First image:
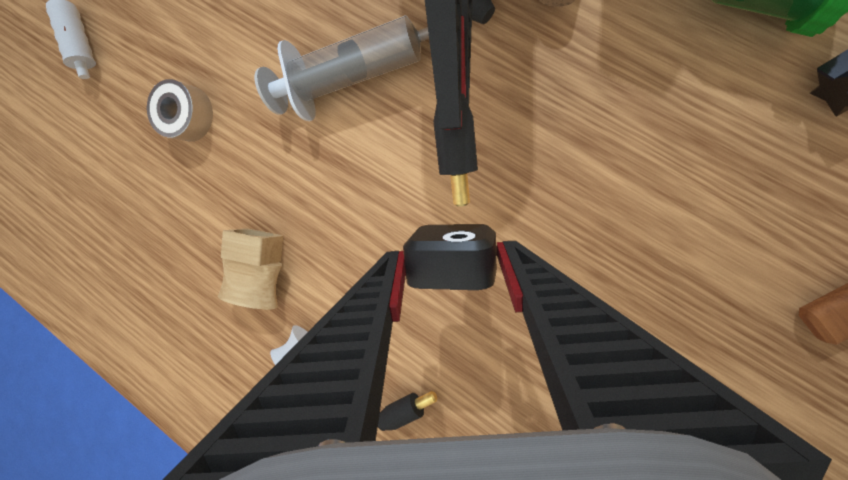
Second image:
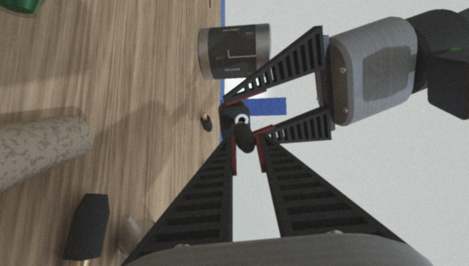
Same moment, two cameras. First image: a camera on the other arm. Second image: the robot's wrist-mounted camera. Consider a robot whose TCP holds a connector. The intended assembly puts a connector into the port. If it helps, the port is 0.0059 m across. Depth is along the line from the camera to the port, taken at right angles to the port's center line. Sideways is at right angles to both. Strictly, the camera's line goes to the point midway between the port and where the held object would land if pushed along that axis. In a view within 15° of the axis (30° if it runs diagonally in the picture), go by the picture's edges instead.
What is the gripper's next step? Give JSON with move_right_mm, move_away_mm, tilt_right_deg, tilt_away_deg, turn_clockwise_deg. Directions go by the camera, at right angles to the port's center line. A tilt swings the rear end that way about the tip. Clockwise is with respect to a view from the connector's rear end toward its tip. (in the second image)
{"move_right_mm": 2.8, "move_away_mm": 2.0, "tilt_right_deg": 1, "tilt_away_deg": -3, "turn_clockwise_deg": 0}
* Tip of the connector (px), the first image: [461, 205]
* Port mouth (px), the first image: [459, 236]
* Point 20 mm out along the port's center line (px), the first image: [455, 175]
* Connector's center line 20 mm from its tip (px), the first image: [455, 143]
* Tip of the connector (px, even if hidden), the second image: [239, 124]
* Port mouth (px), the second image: [241, 120]
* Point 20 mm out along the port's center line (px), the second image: [246, 130]
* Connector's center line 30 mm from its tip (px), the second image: [246, 144]
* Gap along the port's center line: 9.8 mm
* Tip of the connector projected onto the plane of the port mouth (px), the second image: [237, 119]
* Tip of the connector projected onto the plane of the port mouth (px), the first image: [463, 233]
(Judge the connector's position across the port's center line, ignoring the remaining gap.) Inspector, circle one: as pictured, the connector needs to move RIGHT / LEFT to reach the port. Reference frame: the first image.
Left
